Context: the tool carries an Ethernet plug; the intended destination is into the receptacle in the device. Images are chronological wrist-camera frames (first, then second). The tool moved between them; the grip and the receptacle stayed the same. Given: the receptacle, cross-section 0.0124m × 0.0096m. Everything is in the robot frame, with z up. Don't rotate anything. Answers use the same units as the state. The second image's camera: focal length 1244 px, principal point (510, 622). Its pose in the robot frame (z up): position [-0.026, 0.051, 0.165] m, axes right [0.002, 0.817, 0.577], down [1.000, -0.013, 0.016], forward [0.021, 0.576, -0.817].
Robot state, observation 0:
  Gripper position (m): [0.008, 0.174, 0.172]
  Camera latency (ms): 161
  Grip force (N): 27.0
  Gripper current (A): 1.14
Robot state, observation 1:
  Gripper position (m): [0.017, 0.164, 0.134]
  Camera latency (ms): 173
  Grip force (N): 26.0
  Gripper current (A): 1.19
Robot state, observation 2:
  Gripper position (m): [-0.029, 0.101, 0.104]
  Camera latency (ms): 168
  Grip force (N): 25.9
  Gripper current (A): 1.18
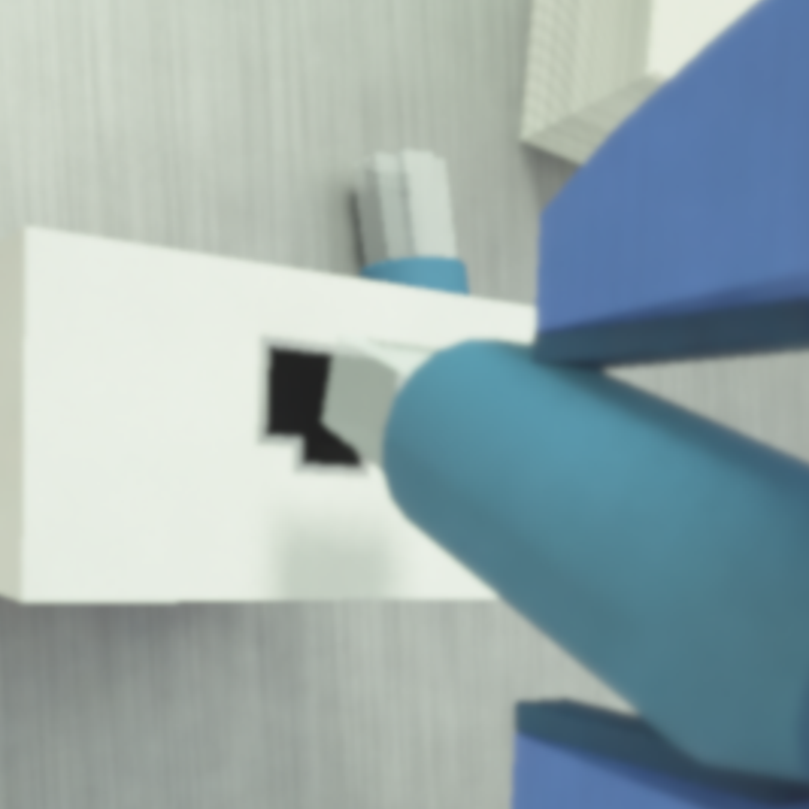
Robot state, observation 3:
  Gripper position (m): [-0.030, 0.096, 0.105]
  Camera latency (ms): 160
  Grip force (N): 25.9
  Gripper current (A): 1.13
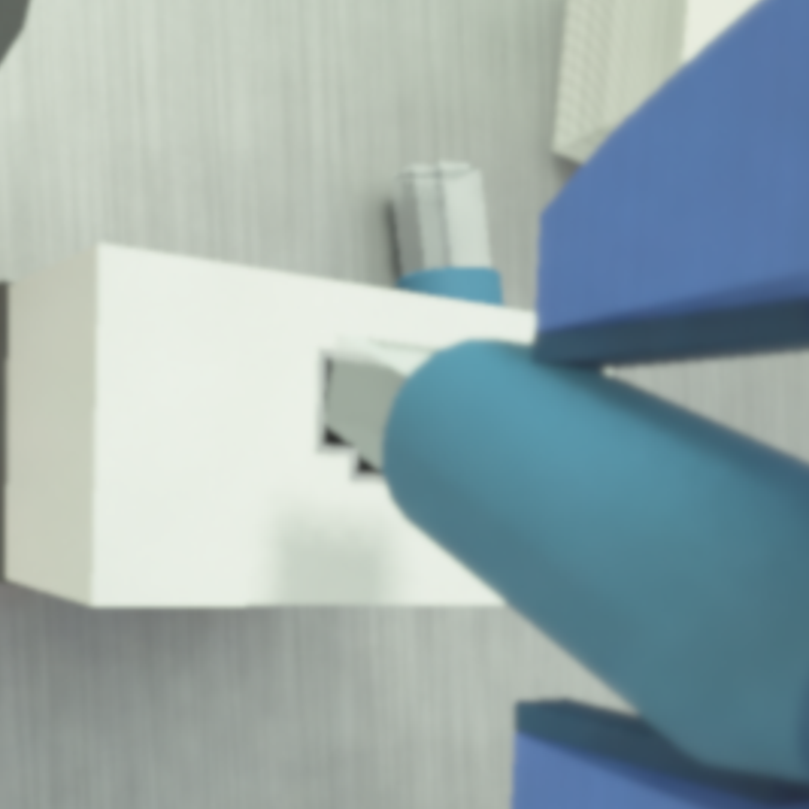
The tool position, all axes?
[-0.030, 0.096, 0.105]
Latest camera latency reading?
160 ms
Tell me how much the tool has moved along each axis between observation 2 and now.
[-0.001, -0.005, 0.001]
